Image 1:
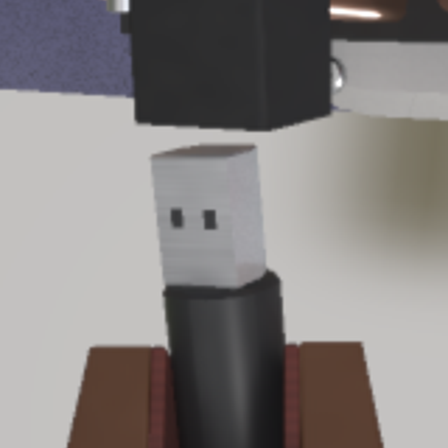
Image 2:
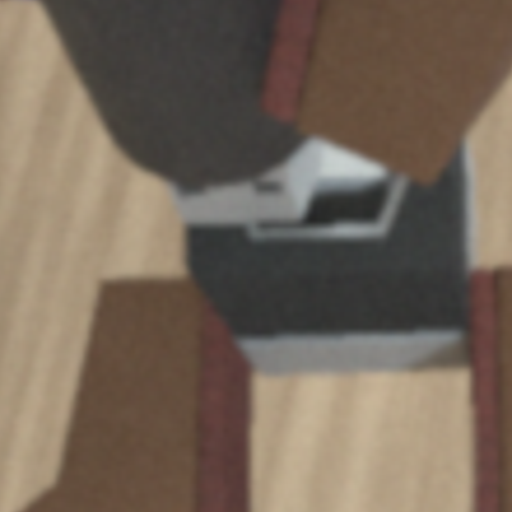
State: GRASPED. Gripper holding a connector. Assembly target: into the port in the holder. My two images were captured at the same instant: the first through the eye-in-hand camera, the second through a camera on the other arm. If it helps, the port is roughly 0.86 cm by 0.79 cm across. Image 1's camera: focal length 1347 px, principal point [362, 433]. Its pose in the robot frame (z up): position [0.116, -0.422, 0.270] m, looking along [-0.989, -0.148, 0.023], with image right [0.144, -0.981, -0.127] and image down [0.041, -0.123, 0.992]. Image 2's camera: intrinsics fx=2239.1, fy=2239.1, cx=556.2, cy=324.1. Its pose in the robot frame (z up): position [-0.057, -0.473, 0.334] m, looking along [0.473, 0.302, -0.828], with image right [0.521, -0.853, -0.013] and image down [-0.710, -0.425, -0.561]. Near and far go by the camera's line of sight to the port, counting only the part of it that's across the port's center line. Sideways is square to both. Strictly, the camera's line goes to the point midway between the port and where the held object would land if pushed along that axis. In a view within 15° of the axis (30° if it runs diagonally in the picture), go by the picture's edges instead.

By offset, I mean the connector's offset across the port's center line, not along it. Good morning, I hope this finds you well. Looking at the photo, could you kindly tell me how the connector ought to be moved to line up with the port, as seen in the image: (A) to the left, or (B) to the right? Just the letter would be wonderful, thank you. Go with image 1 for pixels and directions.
B
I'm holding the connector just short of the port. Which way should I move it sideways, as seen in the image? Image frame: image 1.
Right.
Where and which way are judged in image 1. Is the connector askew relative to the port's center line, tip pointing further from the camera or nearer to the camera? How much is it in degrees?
further, 1°
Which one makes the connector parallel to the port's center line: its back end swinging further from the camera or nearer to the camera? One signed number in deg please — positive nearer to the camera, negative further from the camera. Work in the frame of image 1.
-1
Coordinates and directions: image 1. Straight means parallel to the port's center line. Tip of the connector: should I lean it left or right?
Right.
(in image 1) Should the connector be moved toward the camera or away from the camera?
toward the camera
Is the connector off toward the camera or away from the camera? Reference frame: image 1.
away from the camera
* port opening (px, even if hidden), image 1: [235, 119]
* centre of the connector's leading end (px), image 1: [209, 149]
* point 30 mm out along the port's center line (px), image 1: [248, 437]
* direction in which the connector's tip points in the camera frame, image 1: [-0.06, -0.94, -0.33]
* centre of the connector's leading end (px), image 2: [241, 151]
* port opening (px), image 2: [318, 152]
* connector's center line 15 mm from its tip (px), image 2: [204, 41]
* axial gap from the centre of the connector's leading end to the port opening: 2.9 mm
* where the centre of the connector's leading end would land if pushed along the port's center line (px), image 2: [251, 170]
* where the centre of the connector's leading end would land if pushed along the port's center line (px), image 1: [207, 116]
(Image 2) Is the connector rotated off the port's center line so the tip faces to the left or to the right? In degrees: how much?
left, 3°
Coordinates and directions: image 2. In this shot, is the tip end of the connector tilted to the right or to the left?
It's tilted to the left.
